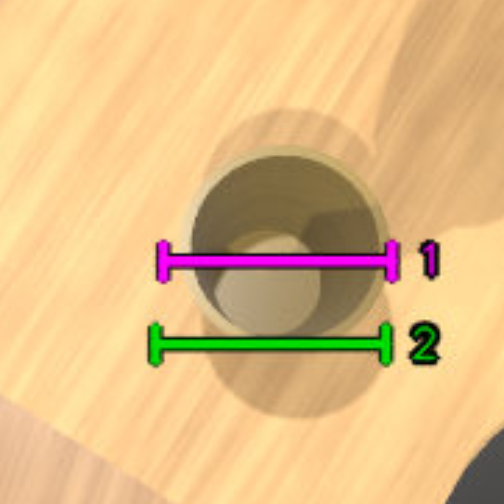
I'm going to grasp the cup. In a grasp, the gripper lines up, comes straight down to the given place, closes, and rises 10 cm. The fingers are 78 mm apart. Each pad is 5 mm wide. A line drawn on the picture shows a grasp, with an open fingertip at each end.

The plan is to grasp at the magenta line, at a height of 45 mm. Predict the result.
It's held firmly, and lifts cleanly.
